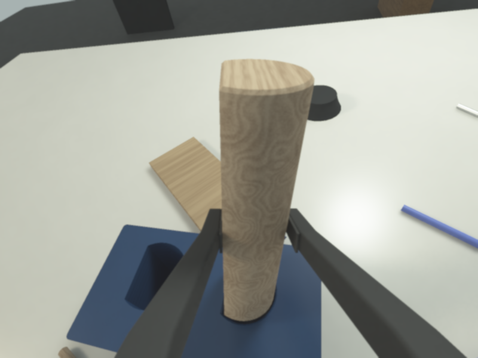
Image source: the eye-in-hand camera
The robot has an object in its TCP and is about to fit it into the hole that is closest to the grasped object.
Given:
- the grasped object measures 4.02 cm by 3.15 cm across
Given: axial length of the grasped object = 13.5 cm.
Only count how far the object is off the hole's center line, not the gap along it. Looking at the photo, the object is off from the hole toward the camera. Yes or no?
Yes
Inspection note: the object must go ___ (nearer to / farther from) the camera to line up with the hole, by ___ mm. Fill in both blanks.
Farther from, 2.0 mm
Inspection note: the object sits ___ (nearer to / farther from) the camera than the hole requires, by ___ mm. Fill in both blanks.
Nearer to, 2.0 mm
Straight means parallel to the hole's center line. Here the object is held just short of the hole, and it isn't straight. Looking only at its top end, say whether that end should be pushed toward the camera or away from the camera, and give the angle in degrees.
Toward the camera, 10°
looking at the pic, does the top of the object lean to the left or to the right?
right
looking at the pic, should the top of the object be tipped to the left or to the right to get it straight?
left
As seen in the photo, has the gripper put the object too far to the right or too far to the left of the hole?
It has put it too far to the left.
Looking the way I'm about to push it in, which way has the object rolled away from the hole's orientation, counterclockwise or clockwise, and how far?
Counterclockwise, 14°.
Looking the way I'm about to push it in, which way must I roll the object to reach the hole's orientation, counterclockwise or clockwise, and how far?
Clockwise, 14°.
